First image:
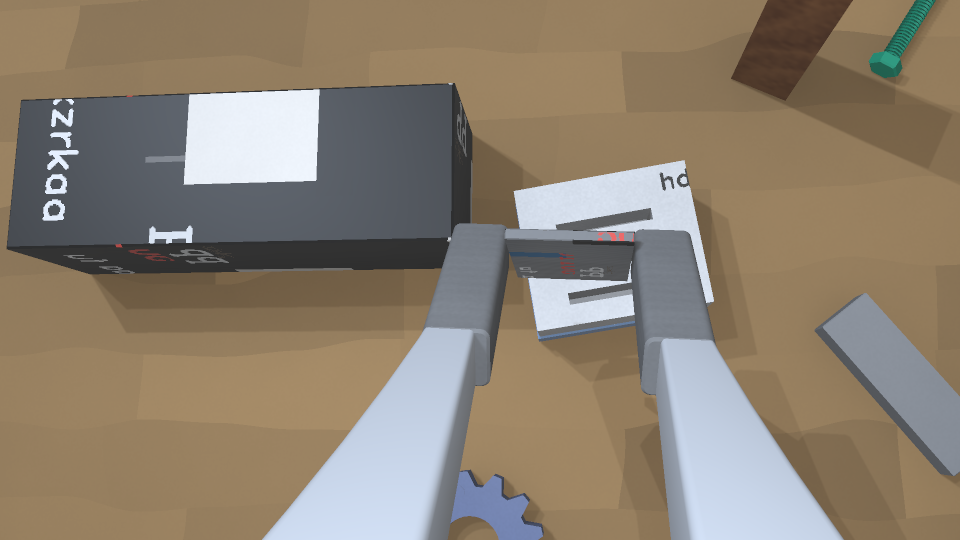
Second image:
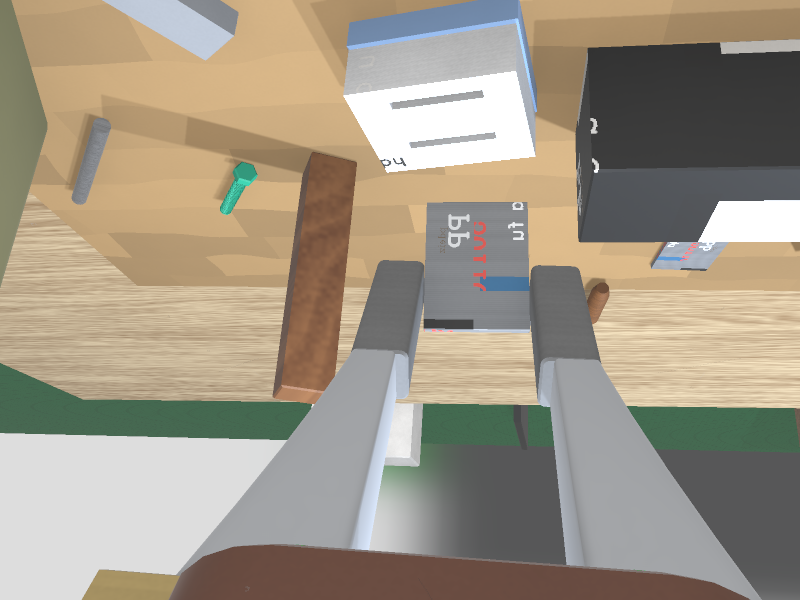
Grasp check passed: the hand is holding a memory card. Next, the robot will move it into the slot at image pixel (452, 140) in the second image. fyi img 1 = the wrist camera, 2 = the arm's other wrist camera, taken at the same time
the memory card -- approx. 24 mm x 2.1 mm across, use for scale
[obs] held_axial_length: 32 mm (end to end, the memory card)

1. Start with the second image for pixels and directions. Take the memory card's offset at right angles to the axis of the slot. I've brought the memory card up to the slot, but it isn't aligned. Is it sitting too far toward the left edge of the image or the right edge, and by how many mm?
The right edge, 7 mm
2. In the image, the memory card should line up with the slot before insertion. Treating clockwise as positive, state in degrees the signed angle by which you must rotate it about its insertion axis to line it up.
-12°
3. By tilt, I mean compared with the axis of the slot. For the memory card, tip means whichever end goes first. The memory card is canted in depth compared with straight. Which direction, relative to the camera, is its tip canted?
Toward the camera
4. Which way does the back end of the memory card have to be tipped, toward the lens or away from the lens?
Toward the lens
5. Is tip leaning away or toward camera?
toward
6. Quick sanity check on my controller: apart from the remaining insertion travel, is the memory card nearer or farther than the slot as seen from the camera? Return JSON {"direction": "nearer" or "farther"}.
{"direction": "nearer"}
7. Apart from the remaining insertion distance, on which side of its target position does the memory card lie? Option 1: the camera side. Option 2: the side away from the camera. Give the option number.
1
